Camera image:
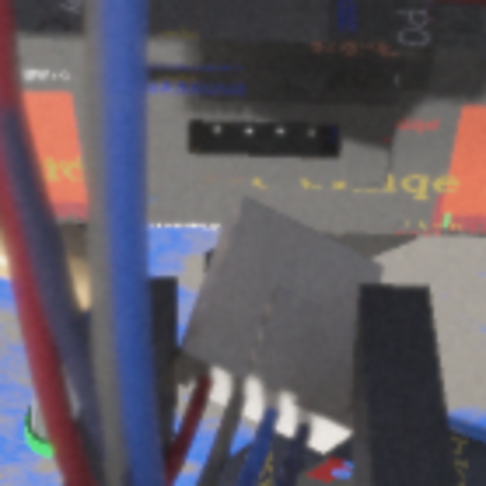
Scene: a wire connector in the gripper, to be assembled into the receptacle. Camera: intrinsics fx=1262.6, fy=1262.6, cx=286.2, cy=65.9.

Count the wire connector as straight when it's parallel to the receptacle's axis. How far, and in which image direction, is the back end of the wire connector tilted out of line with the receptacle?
13.6° to the left
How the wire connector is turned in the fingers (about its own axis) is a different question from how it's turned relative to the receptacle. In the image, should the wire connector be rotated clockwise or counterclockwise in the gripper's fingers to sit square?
counterclockwise
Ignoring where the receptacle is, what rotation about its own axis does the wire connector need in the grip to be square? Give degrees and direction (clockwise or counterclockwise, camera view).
23.9° counterclockwise
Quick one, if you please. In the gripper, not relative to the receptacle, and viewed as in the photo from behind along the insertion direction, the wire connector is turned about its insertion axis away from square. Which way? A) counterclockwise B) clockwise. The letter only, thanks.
B
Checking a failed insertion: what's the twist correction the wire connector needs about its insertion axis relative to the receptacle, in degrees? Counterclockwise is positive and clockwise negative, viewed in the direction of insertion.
23.8°
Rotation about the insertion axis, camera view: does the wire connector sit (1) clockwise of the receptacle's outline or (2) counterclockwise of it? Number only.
1
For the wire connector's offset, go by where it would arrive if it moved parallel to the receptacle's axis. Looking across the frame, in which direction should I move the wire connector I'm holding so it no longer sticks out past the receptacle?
To the left.
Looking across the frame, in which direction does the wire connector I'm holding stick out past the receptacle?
To the right.
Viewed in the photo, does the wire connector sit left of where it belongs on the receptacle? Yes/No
No
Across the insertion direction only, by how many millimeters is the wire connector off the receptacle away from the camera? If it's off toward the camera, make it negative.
+1.1 mm
